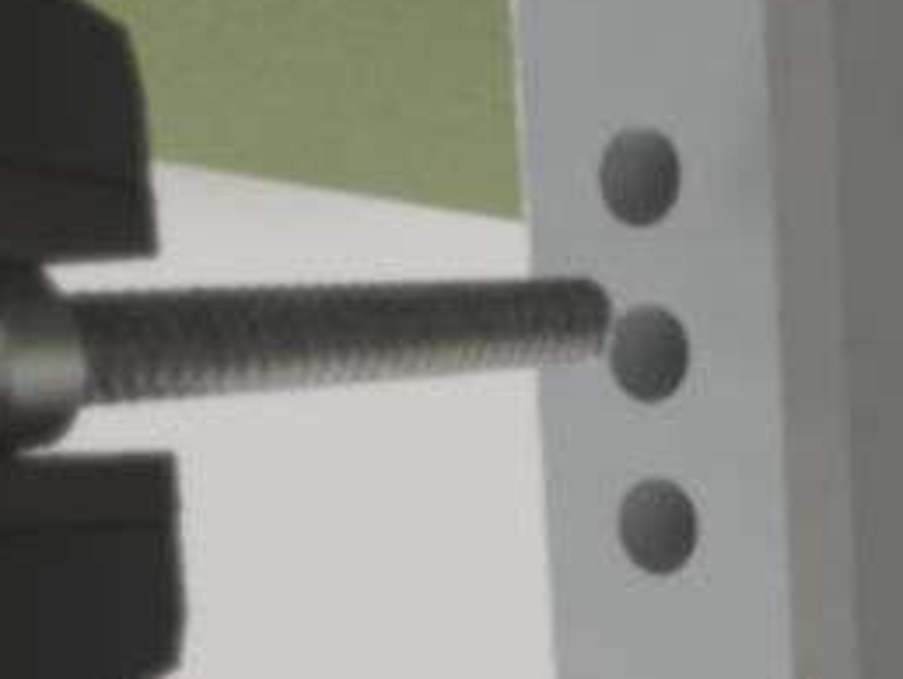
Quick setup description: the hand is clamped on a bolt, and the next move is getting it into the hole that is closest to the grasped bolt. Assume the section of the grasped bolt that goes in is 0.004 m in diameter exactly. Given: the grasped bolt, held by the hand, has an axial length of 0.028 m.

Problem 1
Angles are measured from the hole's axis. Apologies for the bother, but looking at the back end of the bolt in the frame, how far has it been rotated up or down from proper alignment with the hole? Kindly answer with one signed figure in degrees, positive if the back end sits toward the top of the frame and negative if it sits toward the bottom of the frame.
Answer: -4.8°
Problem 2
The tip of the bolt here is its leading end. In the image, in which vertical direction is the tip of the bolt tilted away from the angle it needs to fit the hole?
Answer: Up
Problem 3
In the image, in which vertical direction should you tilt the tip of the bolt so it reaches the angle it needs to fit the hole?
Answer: Down
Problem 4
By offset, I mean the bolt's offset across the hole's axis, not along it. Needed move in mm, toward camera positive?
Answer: -1.0 mm
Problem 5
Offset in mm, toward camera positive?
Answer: 1.0 mm
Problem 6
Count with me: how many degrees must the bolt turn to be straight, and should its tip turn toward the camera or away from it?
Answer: 3.4 degrees, away from the camera.
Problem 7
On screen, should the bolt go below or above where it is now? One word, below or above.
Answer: below
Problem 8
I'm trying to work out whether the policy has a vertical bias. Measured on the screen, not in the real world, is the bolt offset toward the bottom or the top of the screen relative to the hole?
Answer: Top
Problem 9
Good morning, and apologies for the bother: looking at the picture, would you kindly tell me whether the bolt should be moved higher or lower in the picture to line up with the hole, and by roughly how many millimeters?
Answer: Lower, by 1.4 mm
